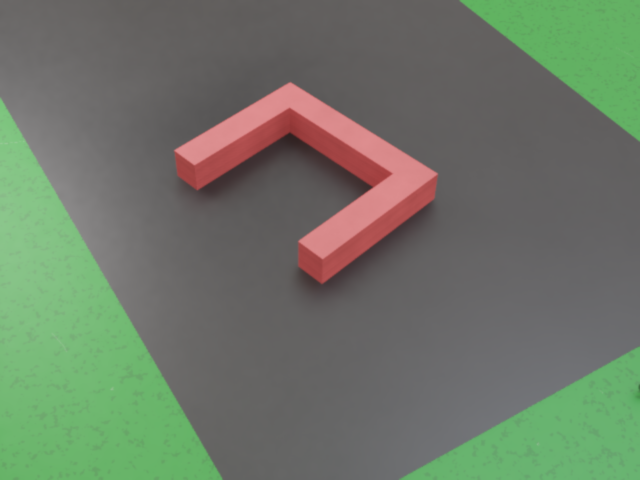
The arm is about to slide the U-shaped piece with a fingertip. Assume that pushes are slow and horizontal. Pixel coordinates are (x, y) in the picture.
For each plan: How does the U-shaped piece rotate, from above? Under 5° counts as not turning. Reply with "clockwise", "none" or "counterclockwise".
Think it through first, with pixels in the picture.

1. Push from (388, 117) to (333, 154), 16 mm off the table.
Center of mass: (318, 165)
Looking along the push, its line passes 2 mm left of the center of mass.
That leaves almost no lever to turn it.
Answer: none
